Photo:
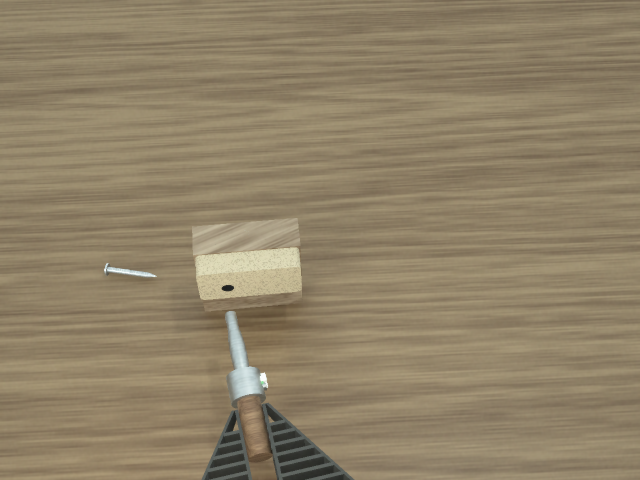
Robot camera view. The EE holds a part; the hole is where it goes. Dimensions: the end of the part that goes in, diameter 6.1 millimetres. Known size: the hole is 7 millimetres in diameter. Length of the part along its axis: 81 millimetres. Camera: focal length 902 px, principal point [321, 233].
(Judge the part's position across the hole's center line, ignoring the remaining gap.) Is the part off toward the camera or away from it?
toward

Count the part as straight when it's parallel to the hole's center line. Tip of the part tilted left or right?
Left
